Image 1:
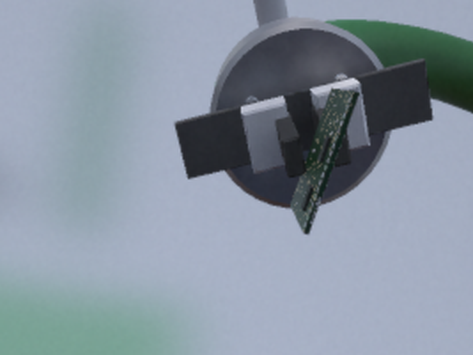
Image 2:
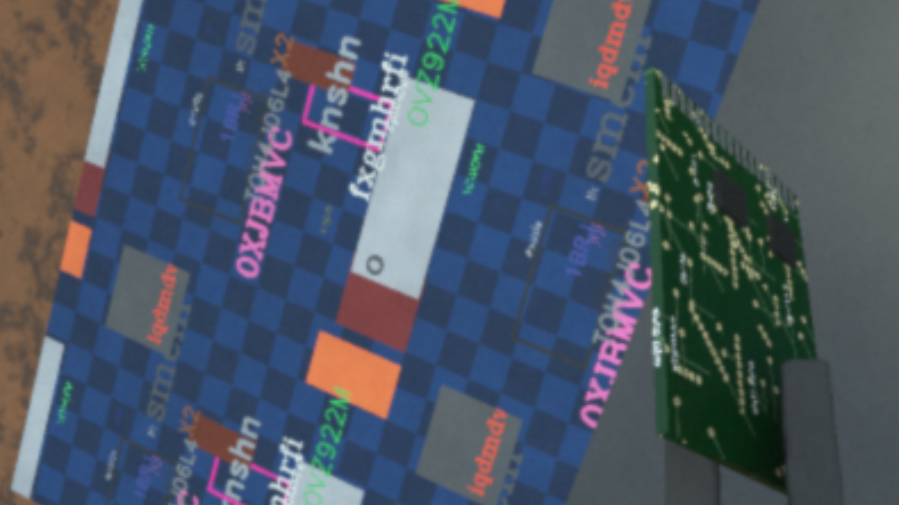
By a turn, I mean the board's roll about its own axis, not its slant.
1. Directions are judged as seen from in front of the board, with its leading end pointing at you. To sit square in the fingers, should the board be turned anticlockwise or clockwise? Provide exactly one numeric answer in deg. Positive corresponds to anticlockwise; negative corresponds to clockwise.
+30.6

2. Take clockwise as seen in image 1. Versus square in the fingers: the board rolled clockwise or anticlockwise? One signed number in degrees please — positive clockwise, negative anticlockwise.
+30.6
